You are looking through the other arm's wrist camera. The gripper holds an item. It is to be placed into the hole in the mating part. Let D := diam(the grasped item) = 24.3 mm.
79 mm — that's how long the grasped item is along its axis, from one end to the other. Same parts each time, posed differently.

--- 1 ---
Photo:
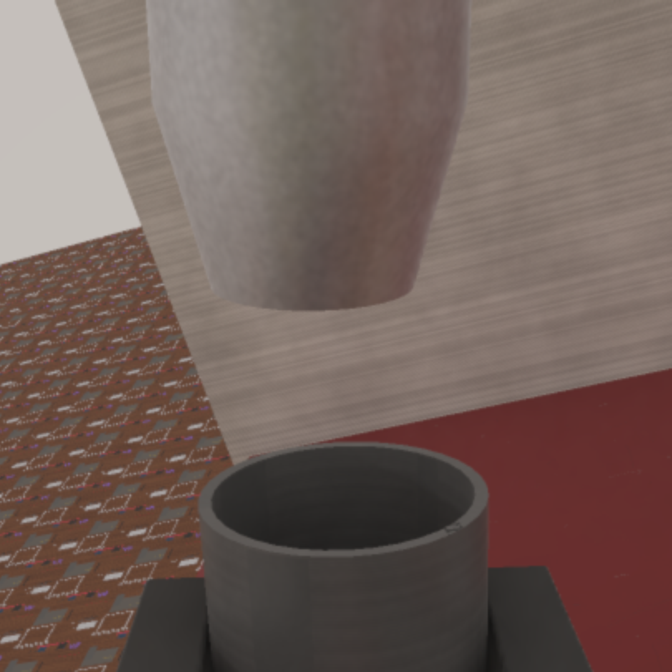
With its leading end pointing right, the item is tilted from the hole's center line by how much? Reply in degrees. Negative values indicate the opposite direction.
-2
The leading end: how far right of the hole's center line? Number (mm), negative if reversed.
-1.8

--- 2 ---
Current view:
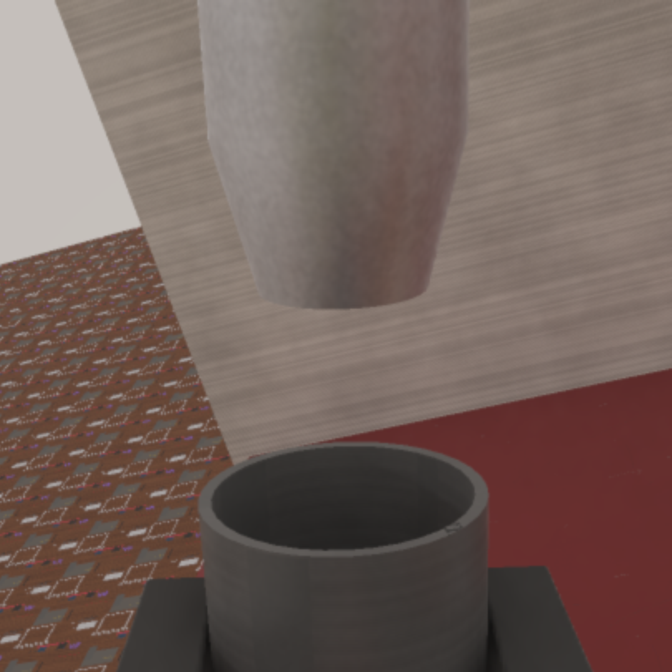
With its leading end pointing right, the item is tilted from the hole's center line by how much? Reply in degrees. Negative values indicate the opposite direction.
0
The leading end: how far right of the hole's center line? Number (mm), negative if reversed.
0.8

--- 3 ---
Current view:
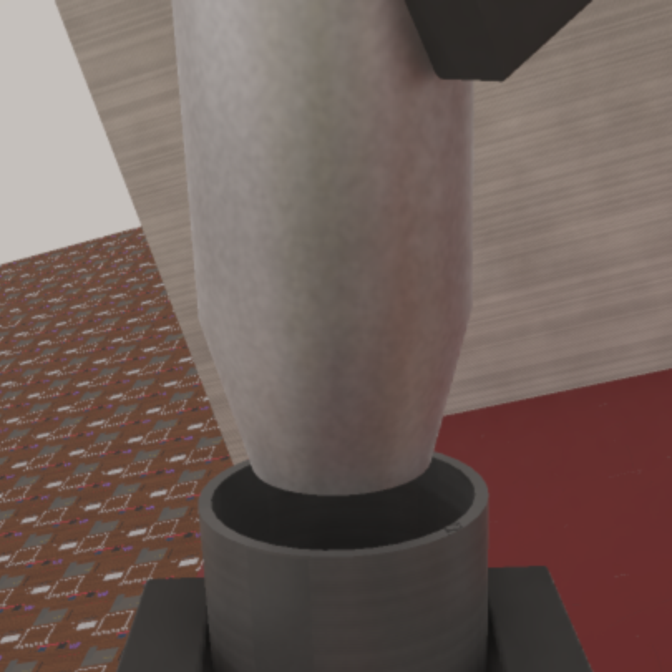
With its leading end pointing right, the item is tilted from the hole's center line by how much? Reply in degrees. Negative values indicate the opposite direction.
0
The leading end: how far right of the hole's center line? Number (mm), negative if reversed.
0.0

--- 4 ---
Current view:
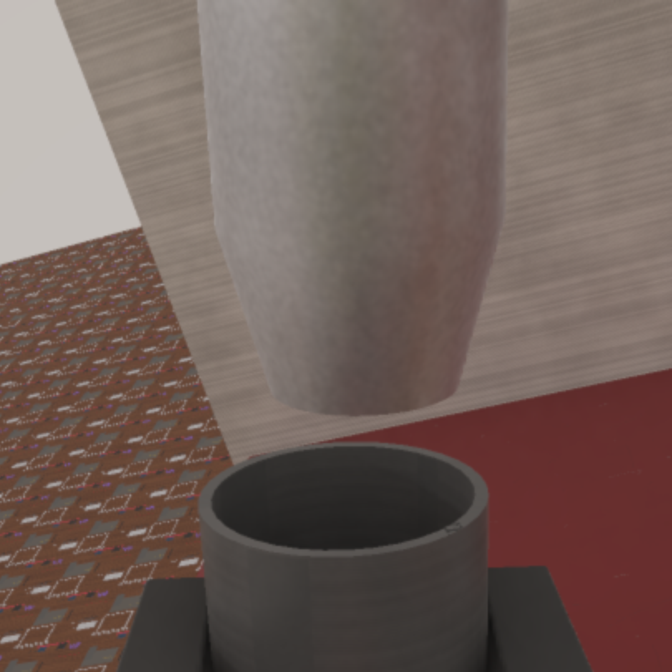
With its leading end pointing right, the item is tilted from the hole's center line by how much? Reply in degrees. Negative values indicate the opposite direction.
0
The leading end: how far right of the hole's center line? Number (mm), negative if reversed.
2.4

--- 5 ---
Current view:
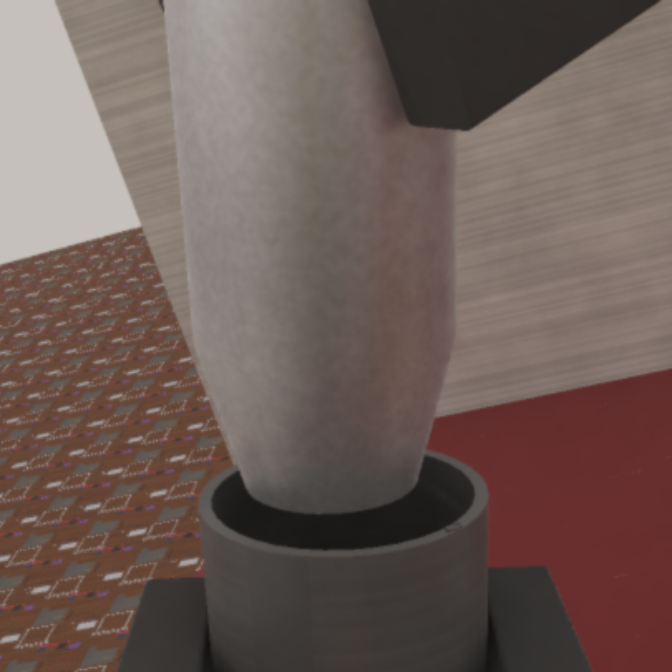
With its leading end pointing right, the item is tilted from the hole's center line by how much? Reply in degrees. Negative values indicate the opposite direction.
0
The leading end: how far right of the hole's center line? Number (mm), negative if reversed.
-1.0
